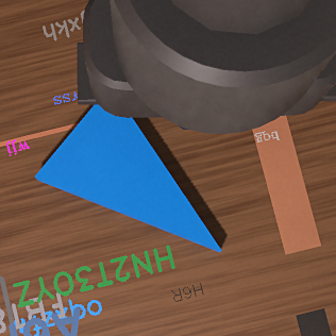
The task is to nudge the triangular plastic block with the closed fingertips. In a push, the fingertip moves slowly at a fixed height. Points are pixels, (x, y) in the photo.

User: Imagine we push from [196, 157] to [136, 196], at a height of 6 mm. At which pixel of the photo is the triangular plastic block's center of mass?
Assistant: [122, 172]

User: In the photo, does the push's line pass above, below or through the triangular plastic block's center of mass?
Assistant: Below it

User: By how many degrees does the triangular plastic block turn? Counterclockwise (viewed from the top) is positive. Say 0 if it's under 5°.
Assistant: -29
